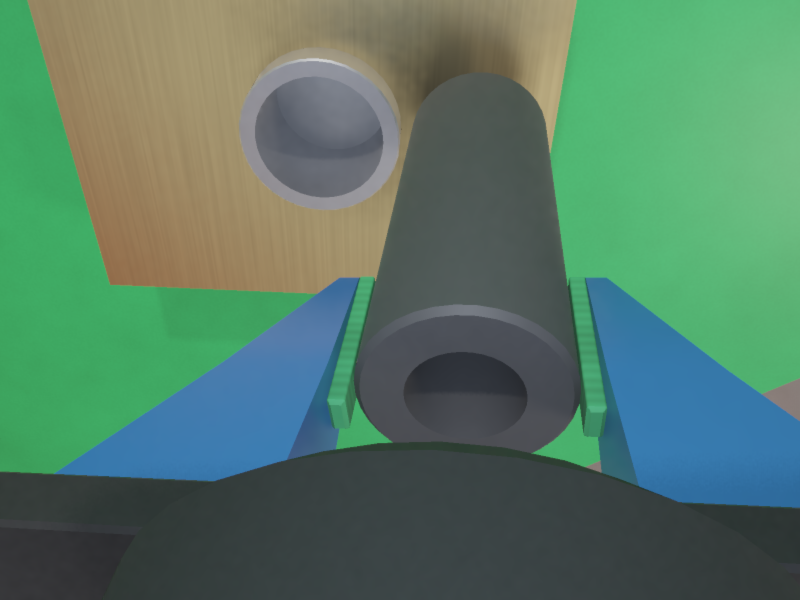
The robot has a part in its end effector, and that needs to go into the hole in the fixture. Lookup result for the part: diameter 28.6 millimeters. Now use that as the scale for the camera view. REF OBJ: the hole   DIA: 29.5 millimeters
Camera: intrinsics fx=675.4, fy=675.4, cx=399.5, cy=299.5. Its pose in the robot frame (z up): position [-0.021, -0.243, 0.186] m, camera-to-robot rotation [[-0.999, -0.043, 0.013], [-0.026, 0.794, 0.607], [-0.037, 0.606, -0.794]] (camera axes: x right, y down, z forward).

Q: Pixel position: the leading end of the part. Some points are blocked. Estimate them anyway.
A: (478, 138)
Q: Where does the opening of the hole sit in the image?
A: (319, 140)
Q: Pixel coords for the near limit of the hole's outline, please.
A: (320, 77)
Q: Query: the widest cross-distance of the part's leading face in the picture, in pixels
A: 134 px
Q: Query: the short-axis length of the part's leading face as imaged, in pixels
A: 124 px
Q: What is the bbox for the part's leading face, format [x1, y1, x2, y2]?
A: [412, 72, 546, 197]
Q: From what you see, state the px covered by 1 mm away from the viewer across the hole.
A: 4.1
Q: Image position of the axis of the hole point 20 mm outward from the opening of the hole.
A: (306, 181)
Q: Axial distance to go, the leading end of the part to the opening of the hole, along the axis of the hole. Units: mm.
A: 8.2 mm
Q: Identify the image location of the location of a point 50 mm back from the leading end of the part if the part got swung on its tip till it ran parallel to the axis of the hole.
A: (496, 272)
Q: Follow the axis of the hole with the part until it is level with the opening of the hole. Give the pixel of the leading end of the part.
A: (476, 123)
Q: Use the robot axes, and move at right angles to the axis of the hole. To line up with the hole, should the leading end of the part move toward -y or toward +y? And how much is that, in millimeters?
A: +y, 5.6 mm
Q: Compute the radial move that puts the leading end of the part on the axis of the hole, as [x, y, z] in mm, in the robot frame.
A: [35.5, 5.6, 0.0]
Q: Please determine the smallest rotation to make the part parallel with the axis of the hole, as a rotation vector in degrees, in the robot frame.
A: [1, -4, 0]
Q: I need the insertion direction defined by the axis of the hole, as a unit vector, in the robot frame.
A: [0.00, 0.00, -1.00]
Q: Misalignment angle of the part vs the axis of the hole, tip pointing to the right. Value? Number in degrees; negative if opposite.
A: 4
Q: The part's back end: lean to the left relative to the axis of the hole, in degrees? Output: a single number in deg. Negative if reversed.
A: 4
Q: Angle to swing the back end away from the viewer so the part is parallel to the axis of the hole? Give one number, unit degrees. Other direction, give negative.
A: -1
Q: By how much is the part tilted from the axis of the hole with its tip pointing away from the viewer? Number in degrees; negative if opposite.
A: -1
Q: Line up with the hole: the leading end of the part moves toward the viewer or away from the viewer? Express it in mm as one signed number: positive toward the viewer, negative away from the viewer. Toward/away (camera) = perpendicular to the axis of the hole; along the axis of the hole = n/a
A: -8.0
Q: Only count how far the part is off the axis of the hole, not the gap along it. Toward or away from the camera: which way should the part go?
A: Away from the camera
